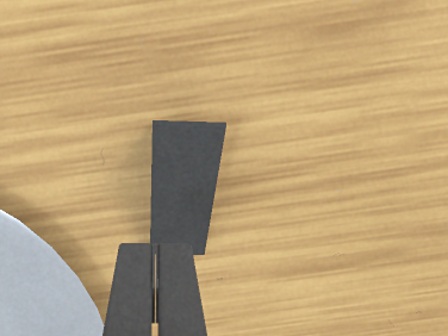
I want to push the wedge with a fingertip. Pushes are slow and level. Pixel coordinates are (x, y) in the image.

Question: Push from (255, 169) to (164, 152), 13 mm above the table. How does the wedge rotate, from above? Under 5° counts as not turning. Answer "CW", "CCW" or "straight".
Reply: CCW

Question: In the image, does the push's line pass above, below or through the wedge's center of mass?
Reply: Above it

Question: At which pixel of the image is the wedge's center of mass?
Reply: (182, 175)

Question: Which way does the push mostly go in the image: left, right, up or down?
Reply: left
